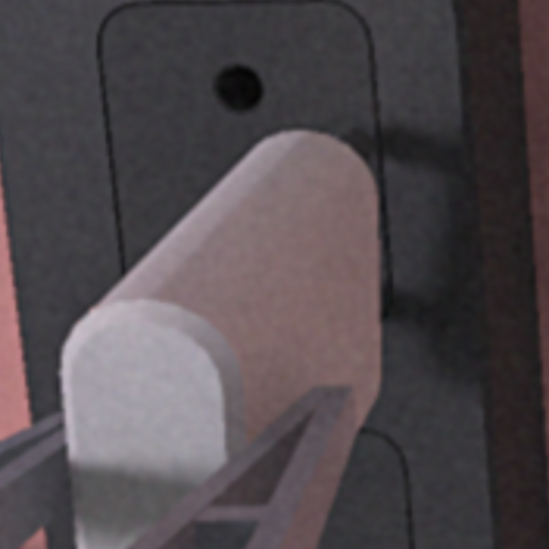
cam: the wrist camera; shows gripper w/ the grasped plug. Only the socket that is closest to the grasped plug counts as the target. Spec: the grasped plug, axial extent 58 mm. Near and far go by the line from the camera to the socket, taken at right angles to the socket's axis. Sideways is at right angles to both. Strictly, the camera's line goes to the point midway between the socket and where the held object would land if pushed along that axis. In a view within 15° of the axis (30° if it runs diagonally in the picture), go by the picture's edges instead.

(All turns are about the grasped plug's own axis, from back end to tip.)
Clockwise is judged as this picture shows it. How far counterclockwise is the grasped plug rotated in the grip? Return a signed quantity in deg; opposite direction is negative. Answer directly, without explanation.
-7
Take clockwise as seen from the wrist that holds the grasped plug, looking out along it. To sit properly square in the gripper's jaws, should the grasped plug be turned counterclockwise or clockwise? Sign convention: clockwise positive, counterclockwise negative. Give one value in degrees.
-7
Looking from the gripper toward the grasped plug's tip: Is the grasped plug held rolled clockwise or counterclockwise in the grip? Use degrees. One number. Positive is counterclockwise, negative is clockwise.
-7
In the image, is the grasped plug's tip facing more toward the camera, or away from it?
away
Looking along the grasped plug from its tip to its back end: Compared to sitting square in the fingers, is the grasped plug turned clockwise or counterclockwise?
counterclockwise
